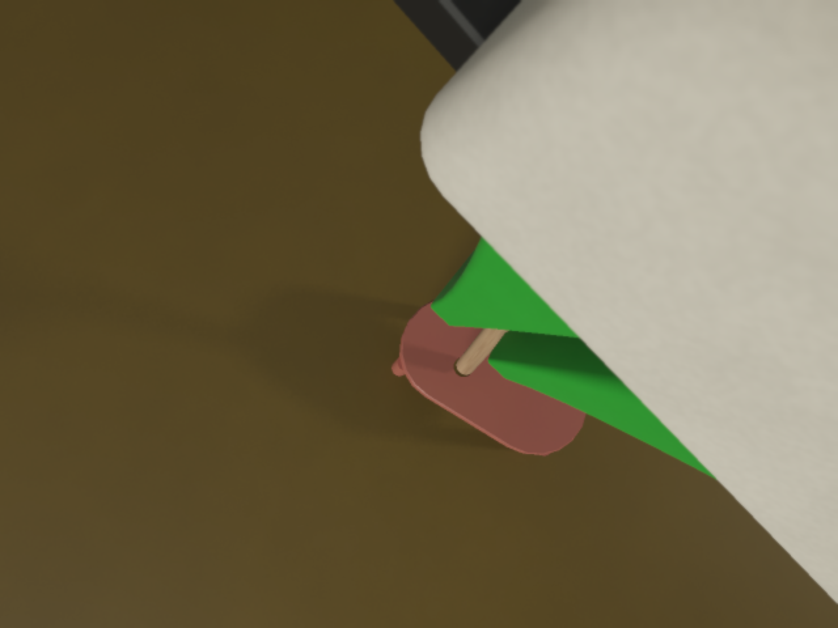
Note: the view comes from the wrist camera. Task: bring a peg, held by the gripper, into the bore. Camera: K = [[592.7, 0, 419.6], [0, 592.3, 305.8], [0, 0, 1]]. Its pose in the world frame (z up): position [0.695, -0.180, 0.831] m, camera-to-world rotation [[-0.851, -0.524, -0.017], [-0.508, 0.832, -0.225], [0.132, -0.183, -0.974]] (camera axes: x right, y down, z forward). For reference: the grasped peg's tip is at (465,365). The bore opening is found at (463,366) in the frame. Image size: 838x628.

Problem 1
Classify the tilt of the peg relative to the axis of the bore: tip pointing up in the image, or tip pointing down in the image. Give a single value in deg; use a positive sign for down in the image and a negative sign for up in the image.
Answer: +11
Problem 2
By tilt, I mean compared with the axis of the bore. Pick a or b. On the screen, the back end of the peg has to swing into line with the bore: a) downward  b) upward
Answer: a
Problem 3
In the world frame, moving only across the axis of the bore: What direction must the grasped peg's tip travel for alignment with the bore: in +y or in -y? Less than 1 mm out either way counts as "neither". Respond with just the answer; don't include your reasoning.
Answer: neither
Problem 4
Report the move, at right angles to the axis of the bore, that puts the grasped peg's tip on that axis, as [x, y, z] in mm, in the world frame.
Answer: [0.0, 0.2, 0.0]
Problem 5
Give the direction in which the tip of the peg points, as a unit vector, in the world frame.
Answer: [-0.07, 0.18, -0.98]
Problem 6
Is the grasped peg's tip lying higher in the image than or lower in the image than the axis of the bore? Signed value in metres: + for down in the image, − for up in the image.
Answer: 0.000
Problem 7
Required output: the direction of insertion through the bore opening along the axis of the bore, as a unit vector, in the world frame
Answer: [0.00, 0.00, -1.00]
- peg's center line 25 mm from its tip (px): (490,336)
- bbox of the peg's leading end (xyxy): [456, 356, 474, 374]
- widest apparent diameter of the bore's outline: 20 px
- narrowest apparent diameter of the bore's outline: 20 px
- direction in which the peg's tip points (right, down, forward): [-0.16, 0.36, 0.92]
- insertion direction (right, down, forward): [-0.13, 0.18, 0.97]
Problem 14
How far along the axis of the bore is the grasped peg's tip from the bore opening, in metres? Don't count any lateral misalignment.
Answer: Hard to tell from nearly end-on: roughly 0.000 to 0.008 m. A side view would settle it.
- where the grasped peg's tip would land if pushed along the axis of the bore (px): (463,366)
